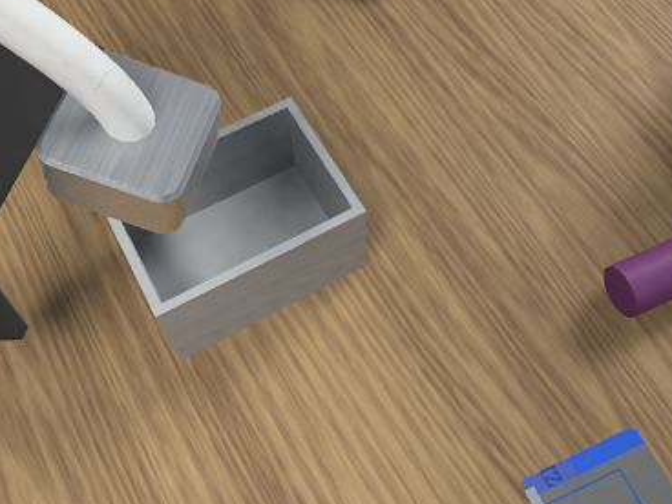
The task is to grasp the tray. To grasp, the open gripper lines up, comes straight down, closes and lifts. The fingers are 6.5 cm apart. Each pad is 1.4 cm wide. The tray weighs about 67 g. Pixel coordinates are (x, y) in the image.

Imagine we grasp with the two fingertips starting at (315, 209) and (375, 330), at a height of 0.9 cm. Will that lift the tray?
No.
